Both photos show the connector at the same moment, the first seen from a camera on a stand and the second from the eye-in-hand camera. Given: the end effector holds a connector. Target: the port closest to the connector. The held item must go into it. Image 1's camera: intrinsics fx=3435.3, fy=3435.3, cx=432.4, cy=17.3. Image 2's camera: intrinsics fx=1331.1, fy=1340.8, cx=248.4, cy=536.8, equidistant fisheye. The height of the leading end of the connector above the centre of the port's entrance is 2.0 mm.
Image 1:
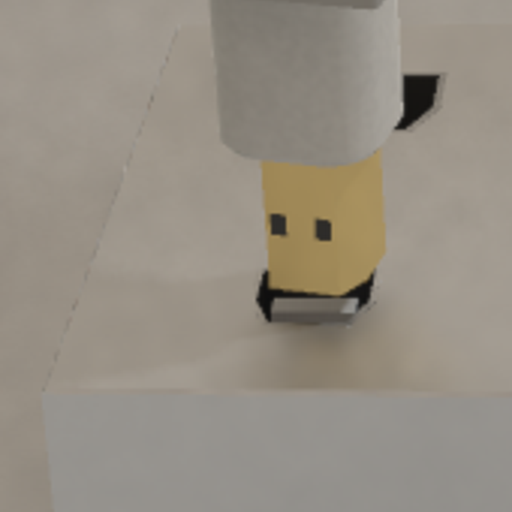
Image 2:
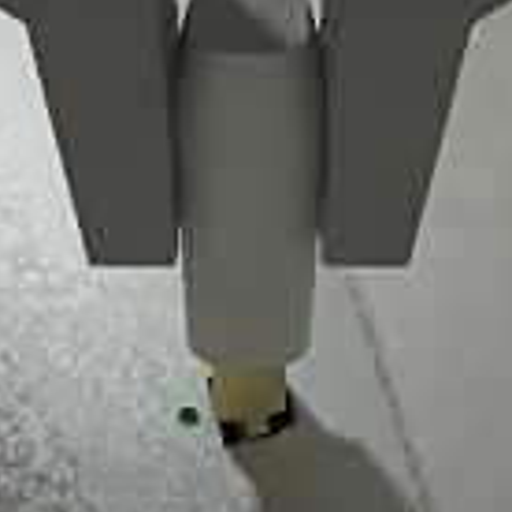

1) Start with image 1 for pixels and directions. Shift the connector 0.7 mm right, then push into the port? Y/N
No. That move goes the wrong way. Turn the connector 13 deg counterclockwise, as seen from its back end. Move the connector 0.7 mm left. Then slide it straight in.
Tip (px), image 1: (321, 271)
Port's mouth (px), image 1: (313, 295)
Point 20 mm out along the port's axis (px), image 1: (297, 59)
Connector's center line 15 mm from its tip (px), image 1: (309, 93)
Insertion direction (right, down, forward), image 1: [0.04, 0.91, 0.42]
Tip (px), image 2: (248, 388)
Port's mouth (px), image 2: (252, 404)
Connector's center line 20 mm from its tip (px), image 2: (248, 263)
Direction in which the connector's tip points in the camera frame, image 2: [0.00, 0.47, 0.88]
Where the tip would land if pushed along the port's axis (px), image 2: (248, 399)
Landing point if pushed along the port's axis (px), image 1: (322, 294)
